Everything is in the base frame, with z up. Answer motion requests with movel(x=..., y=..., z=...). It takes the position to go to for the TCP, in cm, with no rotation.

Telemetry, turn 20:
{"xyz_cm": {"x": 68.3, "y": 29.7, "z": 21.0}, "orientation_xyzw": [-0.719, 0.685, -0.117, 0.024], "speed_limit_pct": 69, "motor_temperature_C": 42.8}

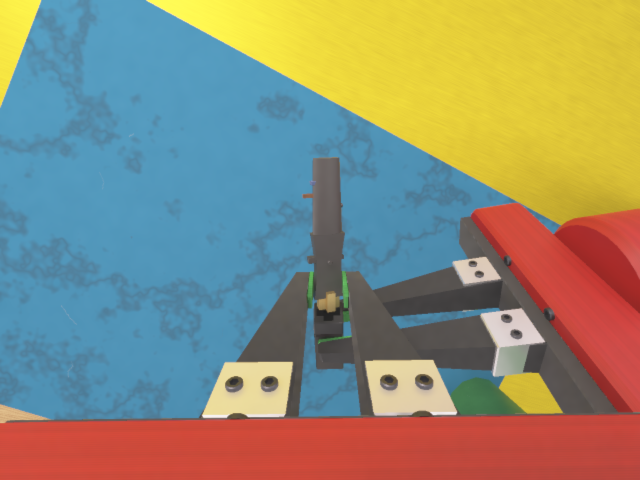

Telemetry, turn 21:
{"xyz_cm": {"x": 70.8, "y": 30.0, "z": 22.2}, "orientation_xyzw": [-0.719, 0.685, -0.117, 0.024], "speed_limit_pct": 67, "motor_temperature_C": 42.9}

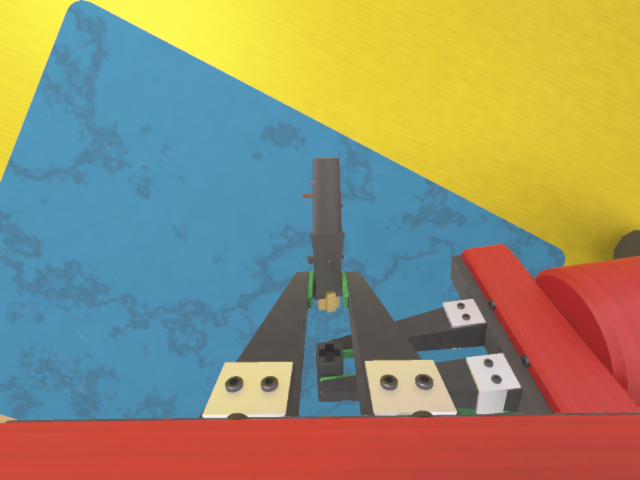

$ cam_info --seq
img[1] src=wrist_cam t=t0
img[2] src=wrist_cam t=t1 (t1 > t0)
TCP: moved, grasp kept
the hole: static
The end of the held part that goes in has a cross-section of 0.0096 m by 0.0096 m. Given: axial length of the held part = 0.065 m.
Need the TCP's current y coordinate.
30.0
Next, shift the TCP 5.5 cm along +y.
movel(x=70.8, y=35.5, z=22.2)
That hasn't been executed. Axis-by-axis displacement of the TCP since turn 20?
{"x": 2.5, "y": 0.3, "z": 1.2}
